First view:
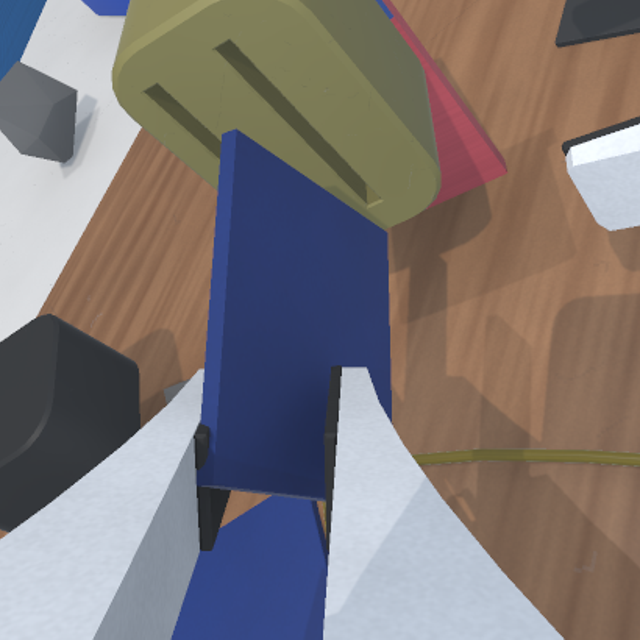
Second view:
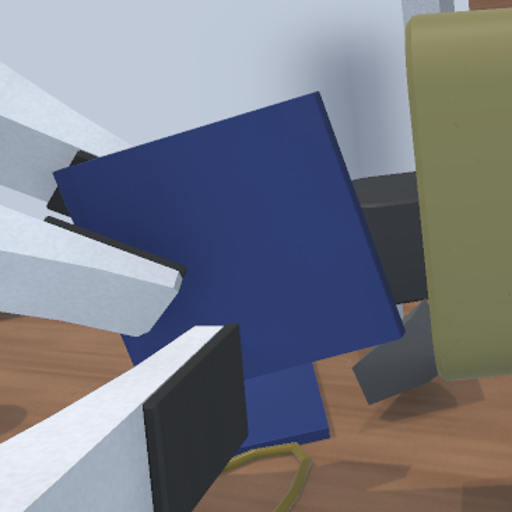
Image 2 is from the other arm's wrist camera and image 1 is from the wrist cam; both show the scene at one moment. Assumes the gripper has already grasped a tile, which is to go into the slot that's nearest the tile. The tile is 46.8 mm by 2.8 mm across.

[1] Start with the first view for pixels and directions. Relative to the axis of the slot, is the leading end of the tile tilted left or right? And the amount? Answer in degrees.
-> right, 1°

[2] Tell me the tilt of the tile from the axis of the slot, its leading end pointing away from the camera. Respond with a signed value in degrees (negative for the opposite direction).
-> -17

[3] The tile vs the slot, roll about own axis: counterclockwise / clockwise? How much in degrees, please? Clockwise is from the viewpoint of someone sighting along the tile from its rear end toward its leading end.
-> clockwise, 1°

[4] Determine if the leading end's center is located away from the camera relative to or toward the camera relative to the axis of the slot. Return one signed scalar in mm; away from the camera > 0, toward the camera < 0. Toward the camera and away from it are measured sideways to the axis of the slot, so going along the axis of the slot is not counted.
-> 3

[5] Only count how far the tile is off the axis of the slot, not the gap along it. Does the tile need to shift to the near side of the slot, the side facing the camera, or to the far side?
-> near

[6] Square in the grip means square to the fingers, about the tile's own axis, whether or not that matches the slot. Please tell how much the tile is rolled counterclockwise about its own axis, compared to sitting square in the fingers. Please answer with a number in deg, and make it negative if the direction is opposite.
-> 31

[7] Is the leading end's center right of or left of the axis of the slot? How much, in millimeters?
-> right, 2 mm
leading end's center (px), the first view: (315, 188)
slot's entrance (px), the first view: (306, 133)
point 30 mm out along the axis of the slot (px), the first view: (306, 263)
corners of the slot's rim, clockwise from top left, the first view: (214, 50), (229, 41), (380, 200), (367, 206)
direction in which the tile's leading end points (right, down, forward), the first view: [0.00, -0.91, 0.41]
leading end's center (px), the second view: (361, 216)
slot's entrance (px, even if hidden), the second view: (425, 194)
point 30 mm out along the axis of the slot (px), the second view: (252, 210)
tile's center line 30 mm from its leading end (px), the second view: (209, 259)
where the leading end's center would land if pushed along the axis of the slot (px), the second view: (426, 210)
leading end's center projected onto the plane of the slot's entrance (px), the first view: (314, 143)

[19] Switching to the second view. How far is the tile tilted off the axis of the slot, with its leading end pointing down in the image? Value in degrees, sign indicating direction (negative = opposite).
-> -10
